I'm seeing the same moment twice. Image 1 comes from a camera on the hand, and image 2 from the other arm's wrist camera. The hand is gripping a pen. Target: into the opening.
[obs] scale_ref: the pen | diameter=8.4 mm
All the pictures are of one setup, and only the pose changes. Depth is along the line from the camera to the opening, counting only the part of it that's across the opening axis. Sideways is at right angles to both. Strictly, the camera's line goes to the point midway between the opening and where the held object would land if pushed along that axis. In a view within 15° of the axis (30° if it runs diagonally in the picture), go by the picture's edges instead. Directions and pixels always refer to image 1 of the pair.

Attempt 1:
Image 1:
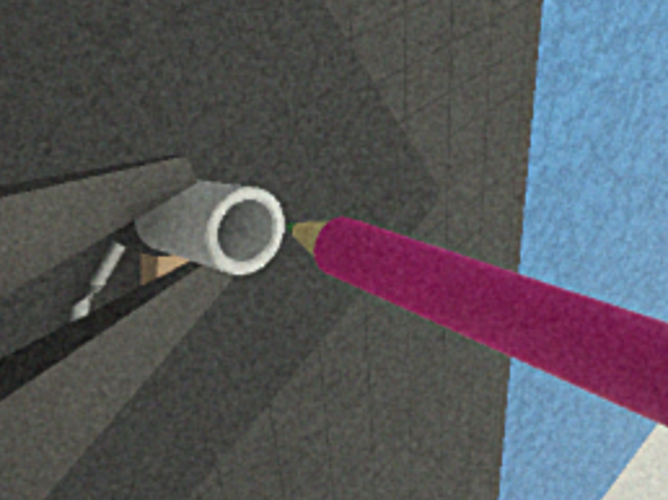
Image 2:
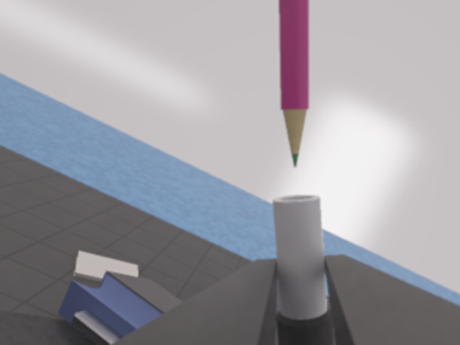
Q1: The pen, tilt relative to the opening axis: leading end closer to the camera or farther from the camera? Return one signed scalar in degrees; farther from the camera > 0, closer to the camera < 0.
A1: 1

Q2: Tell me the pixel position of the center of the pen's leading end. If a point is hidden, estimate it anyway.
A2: (287, 225)

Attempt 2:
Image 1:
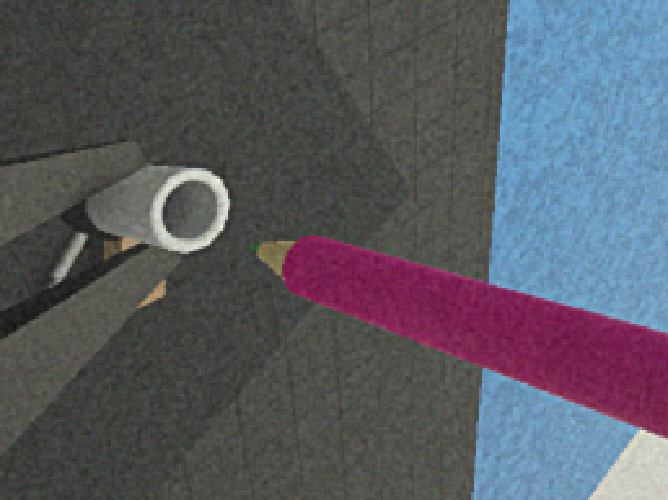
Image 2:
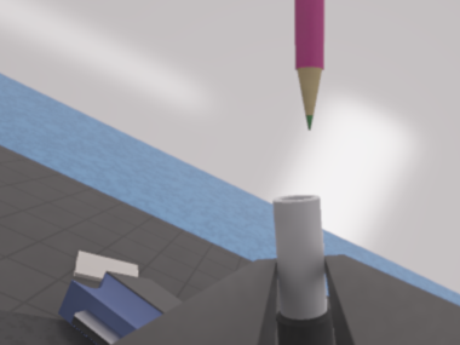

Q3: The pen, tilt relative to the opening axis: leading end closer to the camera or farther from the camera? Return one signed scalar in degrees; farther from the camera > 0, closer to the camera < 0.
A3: -2

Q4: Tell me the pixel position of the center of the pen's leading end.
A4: (251, 246)

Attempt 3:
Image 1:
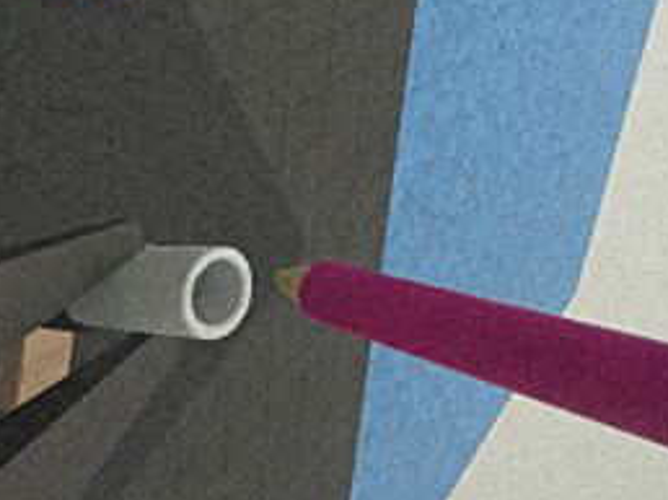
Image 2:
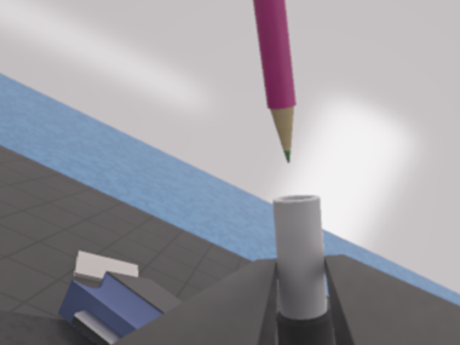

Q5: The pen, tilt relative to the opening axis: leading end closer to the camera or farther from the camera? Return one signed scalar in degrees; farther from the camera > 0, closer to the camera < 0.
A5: 13

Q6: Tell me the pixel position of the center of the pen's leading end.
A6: (269, 274)

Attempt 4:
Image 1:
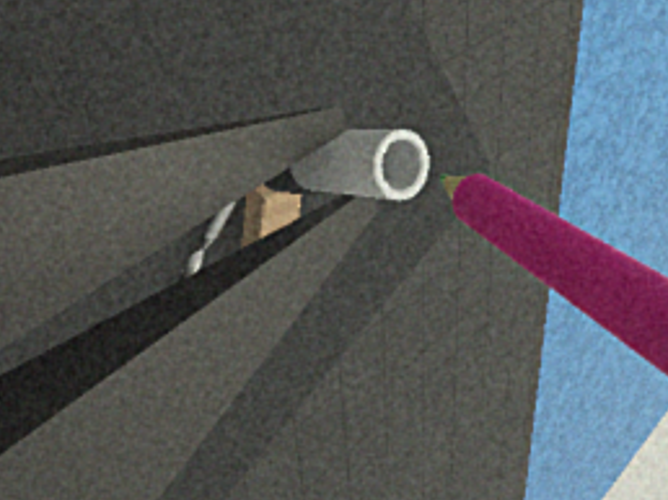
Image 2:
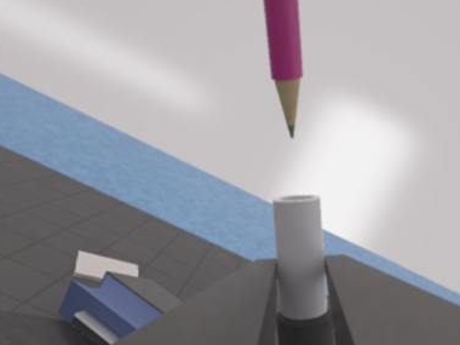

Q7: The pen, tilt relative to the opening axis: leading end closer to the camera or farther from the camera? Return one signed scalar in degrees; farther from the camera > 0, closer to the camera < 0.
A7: 19

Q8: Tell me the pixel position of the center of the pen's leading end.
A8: (442, 177)

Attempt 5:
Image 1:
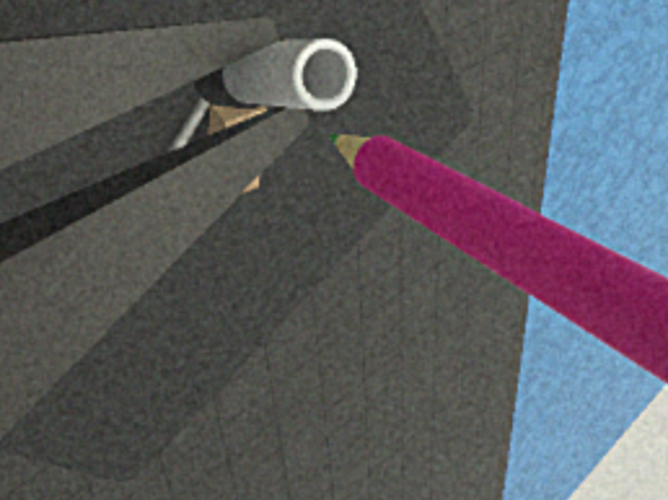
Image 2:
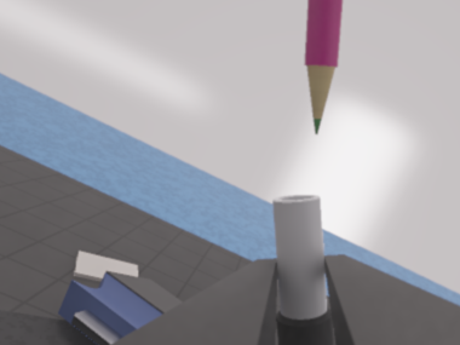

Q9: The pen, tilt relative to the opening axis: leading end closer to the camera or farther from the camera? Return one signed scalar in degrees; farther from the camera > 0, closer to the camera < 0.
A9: 4

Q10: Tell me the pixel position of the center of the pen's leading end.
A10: (332, 136)
